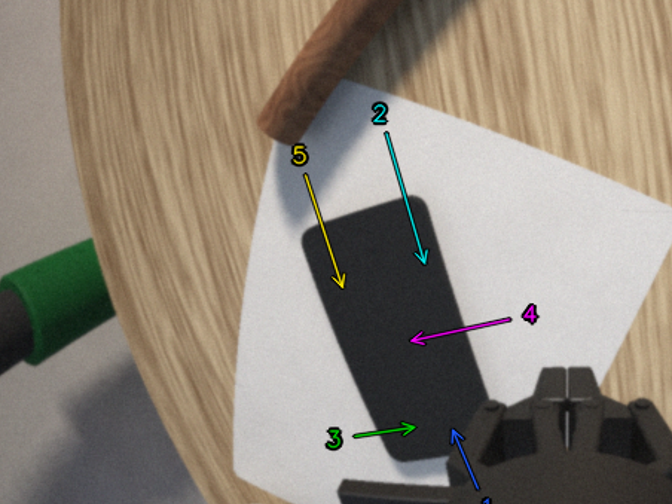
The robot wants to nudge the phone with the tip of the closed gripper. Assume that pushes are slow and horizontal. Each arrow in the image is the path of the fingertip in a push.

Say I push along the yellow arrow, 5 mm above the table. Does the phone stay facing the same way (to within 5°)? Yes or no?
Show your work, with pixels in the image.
The push goes from (305, 174) to (342, 287).
In the image, it goes mostly down.
The center of mass is at (402, 343).
The push's line passes left of the center of mass.
Pushing down, left of the center of mass, turns it counterclockwise.
Answer: No
